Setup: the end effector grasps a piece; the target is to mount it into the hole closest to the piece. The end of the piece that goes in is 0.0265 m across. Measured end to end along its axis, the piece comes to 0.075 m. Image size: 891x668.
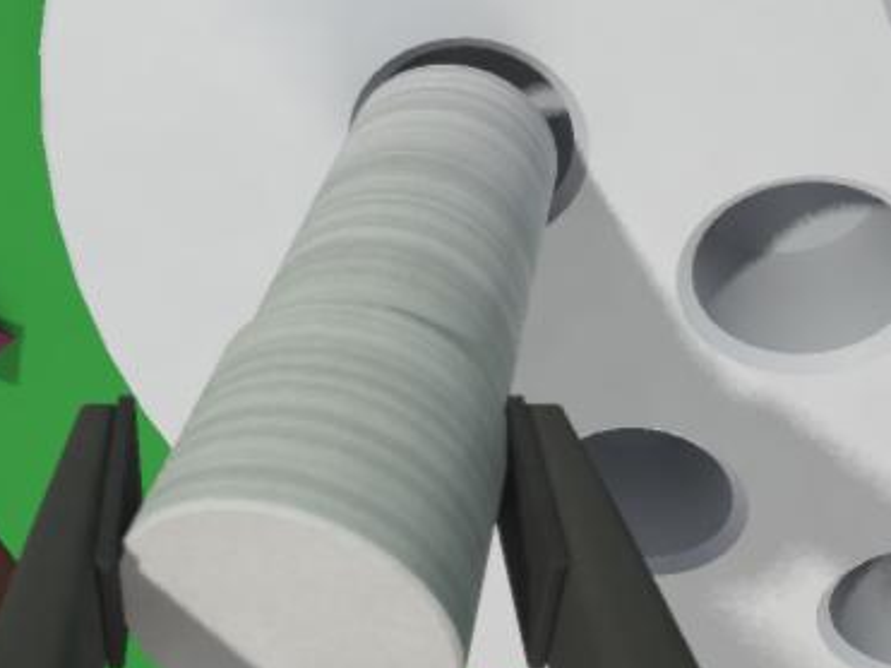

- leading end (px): [451, 158]
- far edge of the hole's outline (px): [444, 232]
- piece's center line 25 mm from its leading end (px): [411, 270]
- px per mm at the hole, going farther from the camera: 6.7
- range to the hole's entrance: 15.4 cm
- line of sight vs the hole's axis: 30°
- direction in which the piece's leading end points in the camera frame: [0.31, -0.54, 0.78]
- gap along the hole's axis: 0.0030 m
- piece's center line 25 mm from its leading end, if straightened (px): [422, 269]
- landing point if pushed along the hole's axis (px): [454, 147]
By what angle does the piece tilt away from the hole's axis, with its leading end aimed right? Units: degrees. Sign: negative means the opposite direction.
3
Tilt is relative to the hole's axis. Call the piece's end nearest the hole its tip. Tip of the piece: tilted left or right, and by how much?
Right by 3°
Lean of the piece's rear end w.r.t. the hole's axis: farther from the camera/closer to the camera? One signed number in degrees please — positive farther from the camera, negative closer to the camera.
1
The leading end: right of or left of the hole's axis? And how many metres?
0.0015 m left
